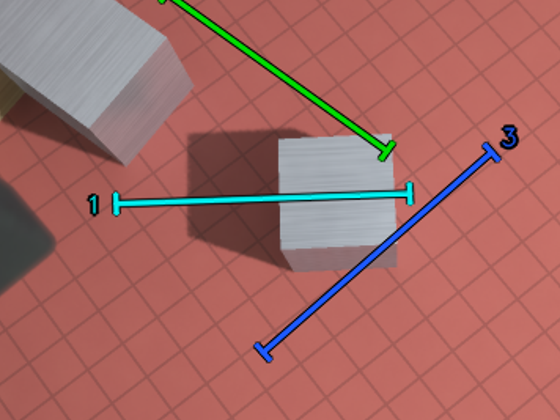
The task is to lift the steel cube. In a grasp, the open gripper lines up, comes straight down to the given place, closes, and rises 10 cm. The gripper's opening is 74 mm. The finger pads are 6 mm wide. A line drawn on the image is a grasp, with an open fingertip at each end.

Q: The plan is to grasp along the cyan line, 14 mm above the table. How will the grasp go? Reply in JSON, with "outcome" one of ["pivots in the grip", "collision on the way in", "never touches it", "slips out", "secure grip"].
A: {"outcome": "secure grip"}
